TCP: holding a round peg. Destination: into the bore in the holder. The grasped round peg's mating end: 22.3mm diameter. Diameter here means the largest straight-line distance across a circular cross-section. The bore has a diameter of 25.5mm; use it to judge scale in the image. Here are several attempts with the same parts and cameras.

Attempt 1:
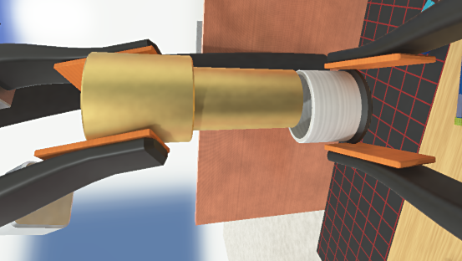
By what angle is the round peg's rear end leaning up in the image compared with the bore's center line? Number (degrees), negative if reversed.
0

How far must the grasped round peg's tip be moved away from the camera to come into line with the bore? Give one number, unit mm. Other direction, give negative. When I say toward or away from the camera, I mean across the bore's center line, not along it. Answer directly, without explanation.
1.8
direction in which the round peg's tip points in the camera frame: [0.95, 0.00, 0.30]

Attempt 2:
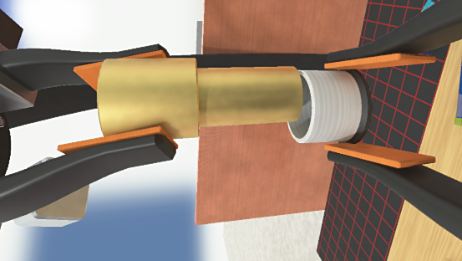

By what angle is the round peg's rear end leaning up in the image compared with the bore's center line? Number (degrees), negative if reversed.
-2

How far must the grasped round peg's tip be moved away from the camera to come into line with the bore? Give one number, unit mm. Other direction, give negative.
-3.2
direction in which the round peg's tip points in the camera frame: [0.97, -0.04, 0.22]
